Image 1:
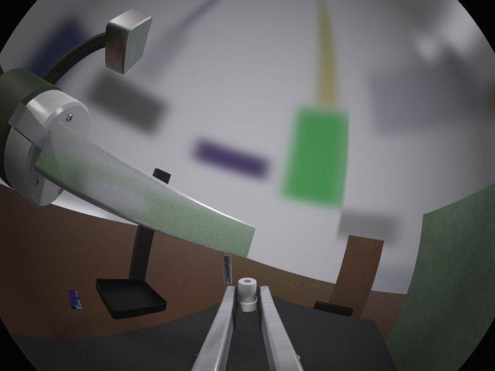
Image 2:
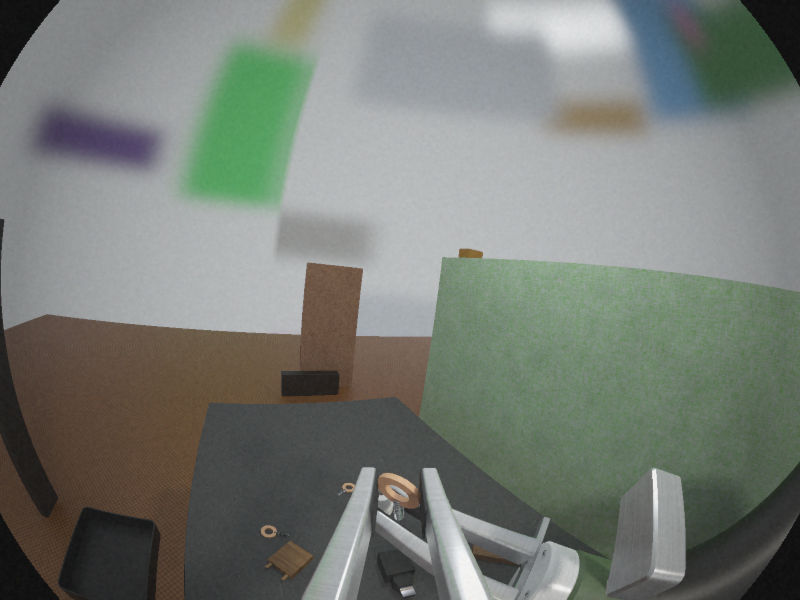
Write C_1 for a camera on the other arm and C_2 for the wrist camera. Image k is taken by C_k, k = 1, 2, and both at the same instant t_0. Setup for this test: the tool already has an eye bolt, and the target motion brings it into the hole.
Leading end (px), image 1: (228, 282)
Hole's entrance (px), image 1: (247, 281)
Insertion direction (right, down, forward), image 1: [0.01, 0.99, -0.10]
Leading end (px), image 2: (398, 516)
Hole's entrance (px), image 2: (380, 491)
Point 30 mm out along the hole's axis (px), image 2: (380, 469)
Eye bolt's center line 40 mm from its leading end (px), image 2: (398, 485)
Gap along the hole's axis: 11 mm
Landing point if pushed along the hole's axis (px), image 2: (397, 522)
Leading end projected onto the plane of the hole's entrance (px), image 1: (228, 294)
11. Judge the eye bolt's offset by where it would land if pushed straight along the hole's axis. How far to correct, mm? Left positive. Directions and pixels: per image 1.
-15 mm
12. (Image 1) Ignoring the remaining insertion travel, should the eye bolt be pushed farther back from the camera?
Yes.
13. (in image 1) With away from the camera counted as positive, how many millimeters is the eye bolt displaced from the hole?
-24 mm
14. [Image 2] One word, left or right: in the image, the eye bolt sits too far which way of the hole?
right
